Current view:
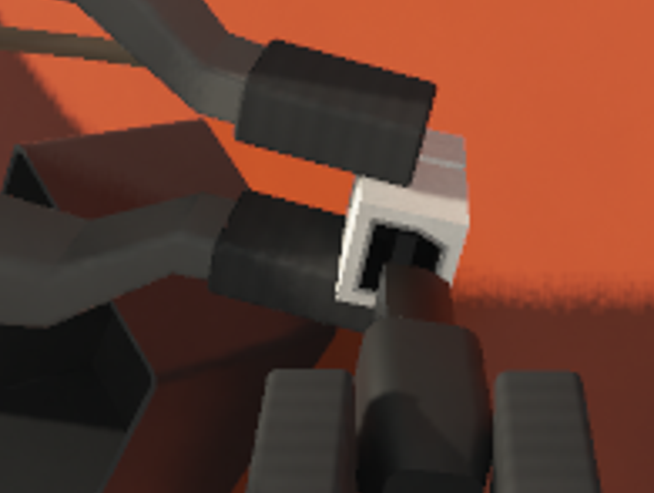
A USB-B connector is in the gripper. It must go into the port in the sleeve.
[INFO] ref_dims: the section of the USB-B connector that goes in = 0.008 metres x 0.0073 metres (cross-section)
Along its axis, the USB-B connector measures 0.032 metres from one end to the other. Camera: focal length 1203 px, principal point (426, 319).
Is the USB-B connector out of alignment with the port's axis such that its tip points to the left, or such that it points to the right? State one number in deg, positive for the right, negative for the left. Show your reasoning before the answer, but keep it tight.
Tip at (410, 297)
20 mm back along its center line: (421, 416)
If it were straight, that would be at (407, 412)
The difference has a component of 14.2 px to the right
At about 10.73 px/mm, that's 14.2 / 10.73 = 1.3 mm
Its back end leans asin(1.3 / 20) = 4° that way, so its tip points to the left
Answer: -4

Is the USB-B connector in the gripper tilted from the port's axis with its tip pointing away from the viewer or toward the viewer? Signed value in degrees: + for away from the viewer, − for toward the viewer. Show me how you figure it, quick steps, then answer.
If it were straight, the USB-B connector would be seen about 33° from end-on
It's seen about 34° from end-on
Its back end leans 34 - 33 = 1° away from the viewer, so its tip points toward the viewer
Answer: -1

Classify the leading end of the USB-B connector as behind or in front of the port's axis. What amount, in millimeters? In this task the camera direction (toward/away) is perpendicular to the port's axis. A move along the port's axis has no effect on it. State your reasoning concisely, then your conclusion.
Tip at (410, 297), port at (401, 263)
Gap along the axis ≈ 5.7 mm
Pushed straight in, it lands at (411, 269)
Its miss has a component of 5.7 px away from the viewer
Scale that way ≈ 7.74 px/mm
Offset = 5.7 / 7.74 = 0.7 mm
Answer: behind, 0.7 mm

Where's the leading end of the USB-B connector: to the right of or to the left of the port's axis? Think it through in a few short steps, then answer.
Tip at (410, 297), port at (401, 263)
Gap along the axis ≈ 5.7 mm
Pushed straight in, it lands at (411, 269)
Its miss has a component of 10.1 px to the right
Scale that way ≈ 9.04 px/mm
Offset = 10.1 / 9.04 = 1.1 mm
Answer: right

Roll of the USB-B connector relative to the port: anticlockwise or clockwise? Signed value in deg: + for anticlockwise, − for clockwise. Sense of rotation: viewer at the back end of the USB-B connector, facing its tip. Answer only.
2
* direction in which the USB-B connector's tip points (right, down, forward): [-0.06, -0.57, 0.82]
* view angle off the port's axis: 31°
